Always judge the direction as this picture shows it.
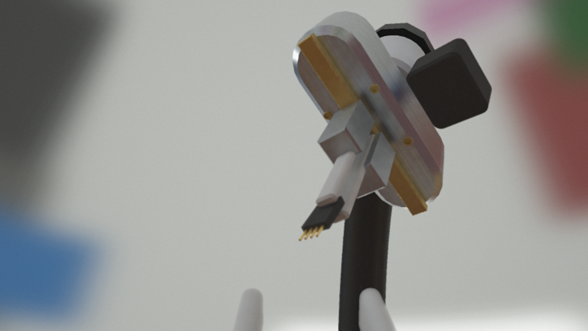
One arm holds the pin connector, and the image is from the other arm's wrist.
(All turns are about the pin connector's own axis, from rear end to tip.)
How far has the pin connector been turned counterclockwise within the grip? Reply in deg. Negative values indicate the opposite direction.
-5
